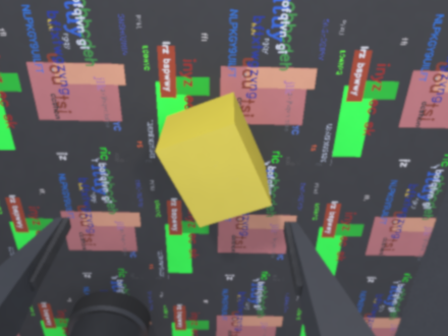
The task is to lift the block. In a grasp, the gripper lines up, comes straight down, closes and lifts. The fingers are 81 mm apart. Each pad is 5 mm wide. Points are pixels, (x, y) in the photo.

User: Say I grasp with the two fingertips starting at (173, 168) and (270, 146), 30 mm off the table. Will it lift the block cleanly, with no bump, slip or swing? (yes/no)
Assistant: yes
